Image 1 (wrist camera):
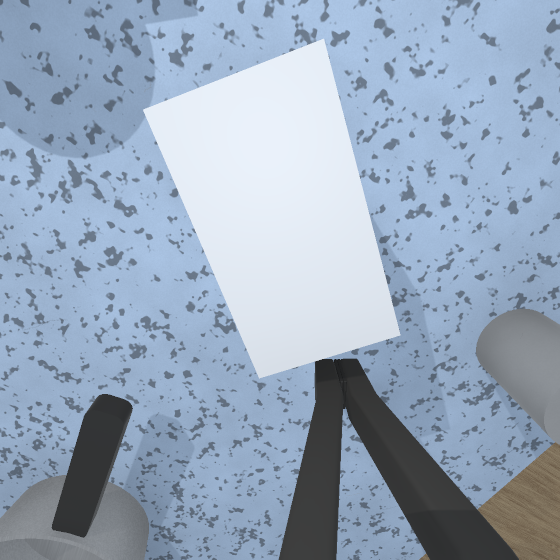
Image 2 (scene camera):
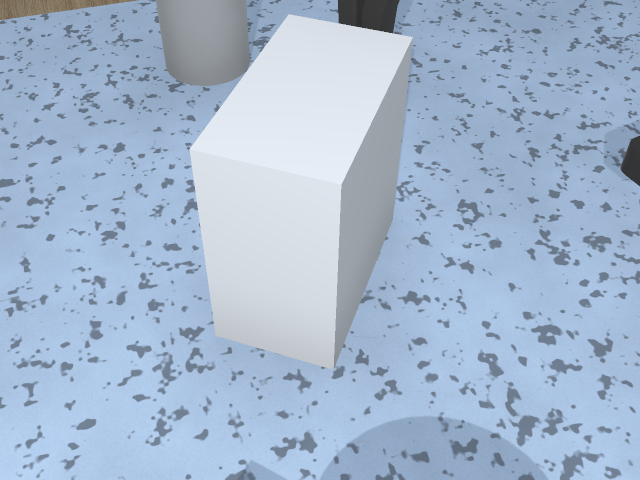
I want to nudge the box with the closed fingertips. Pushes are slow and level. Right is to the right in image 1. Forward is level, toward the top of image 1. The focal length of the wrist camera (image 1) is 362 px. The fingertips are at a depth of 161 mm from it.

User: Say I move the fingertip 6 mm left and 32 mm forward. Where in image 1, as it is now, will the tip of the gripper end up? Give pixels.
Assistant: [325, 305]

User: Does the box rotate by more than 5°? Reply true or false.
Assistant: false
